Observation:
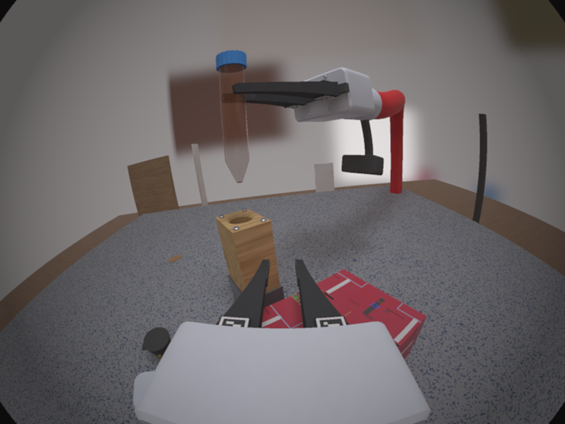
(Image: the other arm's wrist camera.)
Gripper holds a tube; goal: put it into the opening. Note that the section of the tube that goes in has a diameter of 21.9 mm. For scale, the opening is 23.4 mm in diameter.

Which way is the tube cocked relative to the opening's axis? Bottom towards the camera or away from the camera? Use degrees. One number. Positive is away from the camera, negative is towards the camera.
2
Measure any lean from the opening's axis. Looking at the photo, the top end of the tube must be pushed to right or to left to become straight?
left
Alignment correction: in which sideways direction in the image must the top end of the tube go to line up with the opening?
Left
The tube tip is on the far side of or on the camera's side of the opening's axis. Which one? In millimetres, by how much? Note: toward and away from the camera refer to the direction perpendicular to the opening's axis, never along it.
Hard to tell from this view: probably between 16.0 mm to the camera's side and 2.0 mm to the camera's side. A closer look or another angle would help.
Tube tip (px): (239, 182)
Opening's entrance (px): (240, 218)
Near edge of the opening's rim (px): (241, 222)
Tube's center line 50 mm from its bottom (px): (234, 126)
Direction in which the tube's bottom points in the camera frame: [0.06, 0.94, 0.33]
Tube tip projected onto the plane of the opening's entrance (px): (246, 222)
